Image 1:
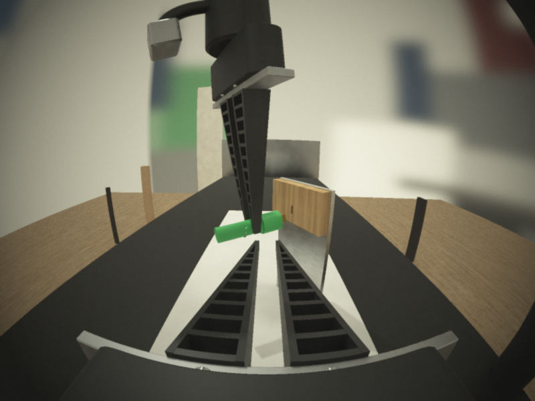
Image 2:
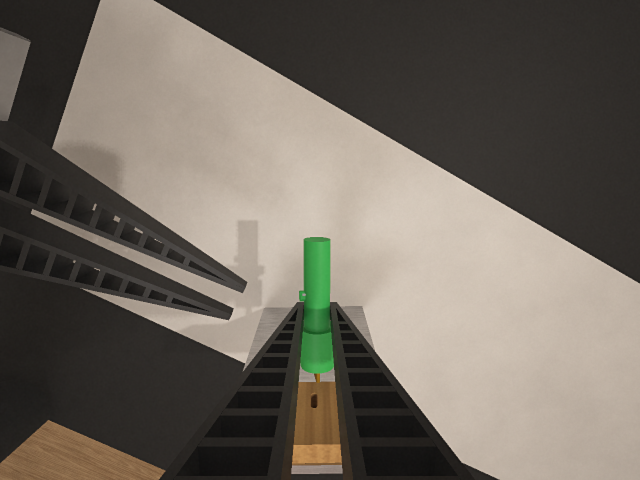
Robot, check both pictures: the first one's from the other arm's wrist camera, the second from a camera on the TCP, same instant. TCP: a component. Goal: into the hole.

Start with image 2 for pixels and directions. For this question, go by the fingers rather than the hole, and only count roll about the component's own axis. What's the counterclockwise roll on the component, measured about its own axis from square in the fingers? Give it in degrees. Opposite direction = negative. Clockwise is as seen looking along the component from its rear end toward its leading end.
+10
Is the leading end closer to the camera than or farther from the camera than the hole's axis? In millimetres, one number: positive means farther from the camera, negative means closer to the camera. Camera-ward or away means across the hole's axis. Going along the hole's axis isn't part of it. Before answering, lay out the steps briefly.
Image 2: leading end at (316, 378), hole at (314, 400)
Image 1: leading end at (285, 217), hole at (291, 209)
Let g be the gap along the axis, d the offset away from image 2's camera, and s the offset to the right in image 2
s ≈ 1.6 mm
In image 2 it looks 10.2 mm out along the axis: 0.76 g + 0.65 d = 10.2
In image 1 it looks 7.0 mm across the axis (down is positive): 0.95 d - 0.32 s = 7.0
Solving: g = 6.7 mm, d = 7.9 mm
So: +7.9
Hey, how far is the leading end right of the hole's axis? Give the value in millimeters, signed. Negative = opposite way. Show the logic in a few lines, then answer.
Leading end at (316, 378), hole at (314, 400)
Gap along the axis ≈ 6.6 mm
Pushed straight in, it lands at (317, 389)
Its miss has a component of 3.2 px right
Scale that way ≈ 1.95 px/mm
Offset = 3.2 / 1.95 = 1.6 mm
So: +1.6
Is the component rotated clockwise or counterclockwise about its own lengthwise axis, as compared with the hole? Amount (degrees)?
10° counterclockwise
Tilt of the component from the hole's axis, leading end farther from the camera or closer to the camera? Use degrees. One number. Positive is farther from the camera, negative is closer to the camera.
-5
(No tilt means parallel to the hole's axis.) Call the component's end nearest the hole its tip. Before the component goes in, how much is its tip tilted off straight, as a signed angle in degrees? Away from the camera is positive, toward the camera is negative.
-5°
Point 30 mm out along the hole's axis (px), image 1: (266, 213)
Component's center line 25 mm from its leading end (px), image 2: (316, 333)
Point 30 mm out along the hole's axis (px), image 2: (312, 347)
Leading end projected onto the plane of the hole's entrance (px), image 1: (290, 216)
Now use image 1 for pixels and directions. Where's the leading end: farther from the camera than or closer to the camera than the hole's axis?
Farther
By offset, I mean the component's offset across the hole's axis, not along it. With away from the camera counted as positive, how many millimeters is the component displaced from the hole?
4.2 mm
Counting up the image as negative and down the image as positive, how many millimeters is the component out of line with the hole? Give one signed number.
+6.9 mm
